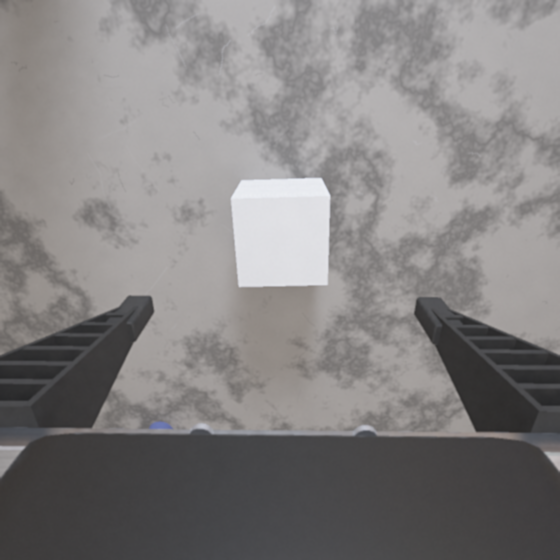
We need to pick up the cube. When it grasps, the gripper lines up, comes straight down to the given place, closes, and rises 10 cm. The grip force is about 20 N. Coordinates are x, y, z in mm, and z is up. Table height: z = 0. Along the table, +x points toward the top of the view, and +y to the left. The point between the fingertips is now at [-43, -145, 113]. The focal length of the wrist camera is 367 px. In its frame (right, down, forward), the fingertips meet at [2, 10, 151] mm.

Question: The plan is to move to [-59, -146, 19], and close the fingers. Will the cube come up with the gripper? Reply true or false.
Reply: true

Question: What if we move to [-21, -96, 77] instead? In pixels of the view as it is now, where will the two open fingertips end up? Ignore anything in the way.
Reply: [69, 225] and [293, 226]

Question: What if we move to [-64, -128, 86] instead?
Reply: [144, 314] and [357, 315]

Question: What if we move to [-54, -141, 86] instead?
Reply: [167, 296] and [384, 298]

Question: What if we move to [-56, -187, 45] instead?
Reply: [264, 267] and [446, 268]

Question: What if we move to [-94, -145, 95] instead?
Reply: [179, 373] and [387, 375]

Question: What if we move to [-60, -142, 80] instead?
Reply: [173, 301] and [382, 303]

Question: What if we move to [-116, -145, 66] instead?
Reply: [196, 371] and [371, 373]

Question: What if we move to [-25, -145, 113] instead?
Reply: [147, 265] and [421, 266]
